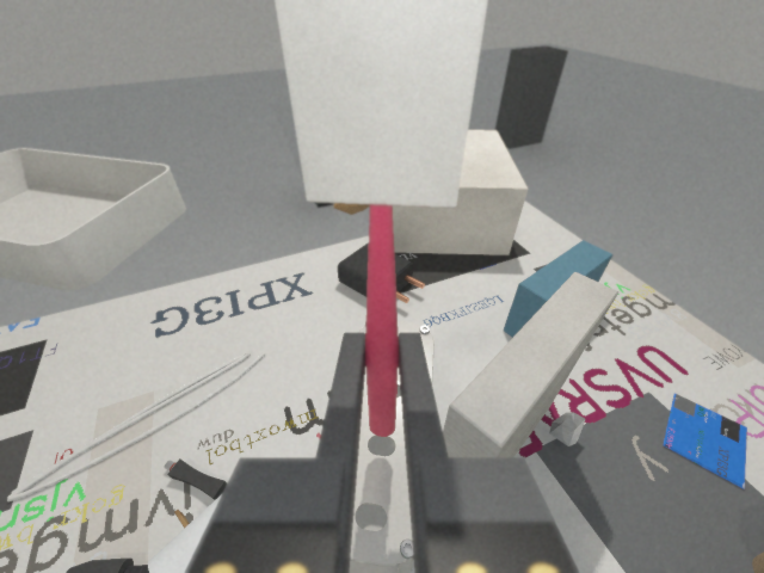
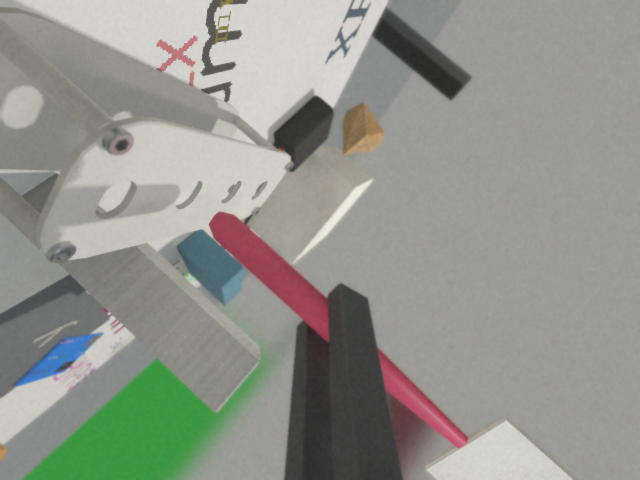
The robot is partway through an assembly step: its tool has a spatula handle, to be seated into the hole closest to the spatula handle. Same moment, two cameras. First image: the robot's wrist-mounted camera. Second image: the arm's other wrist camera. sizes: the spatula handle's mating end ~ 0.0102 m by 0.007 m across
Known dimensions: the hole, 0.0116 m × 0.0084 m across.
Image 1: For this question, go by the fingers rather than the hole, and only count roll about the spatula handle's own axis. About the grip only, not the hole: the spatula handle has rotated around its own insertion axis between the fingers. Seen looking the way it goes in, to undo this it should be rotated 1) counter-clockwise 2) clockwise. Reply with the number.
1
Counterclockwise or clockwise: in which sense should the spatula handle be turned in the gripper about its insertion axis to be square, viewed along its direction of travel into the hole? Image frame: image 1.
Counterclockwise
